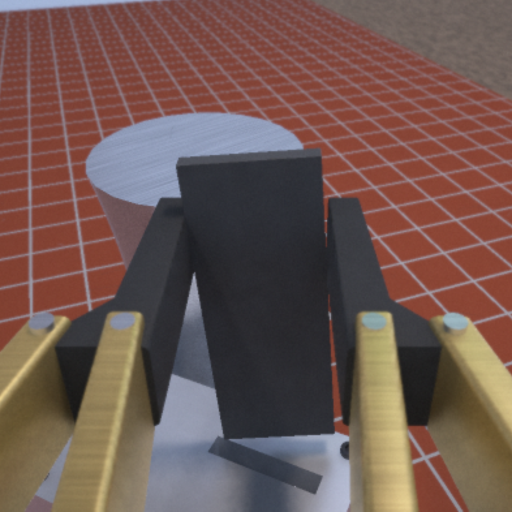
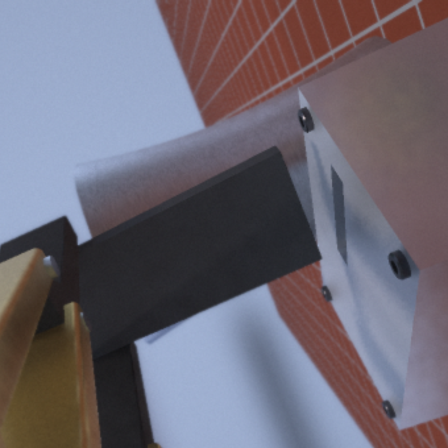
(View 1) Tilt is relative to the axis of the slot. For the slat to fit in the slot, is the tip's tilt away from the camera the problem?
No

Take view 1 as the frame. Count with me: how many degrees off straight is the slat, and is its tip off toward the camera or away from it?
2 degrees, toward the camera.

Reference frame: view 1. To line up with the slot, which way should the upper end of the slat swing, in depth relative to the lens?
Toward the lens

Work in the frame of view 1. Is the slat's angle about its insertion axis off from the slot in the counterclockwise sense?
Yes.

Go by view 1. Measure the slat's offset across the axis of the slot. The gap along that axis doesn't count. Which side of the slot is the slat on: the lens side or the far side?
the far side

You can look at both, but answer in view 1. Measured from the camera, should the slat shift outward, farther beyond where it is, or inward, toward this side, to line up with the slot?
Inward

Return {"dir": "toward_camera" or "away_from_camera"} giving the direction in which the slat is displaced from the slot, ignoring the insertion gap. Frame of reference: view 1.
{"dir": "away_from_camera"}

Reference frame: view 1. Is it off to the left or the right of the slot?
right

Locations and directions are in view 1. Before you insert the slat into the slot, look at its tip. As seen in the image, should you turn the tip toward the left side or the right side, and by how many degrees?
The left side, 4 degrees

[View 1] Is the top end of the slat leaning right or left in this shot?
Left.

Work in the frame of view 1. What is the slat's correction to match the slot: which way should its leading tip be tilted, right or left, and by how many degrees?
Left, 4 degrees
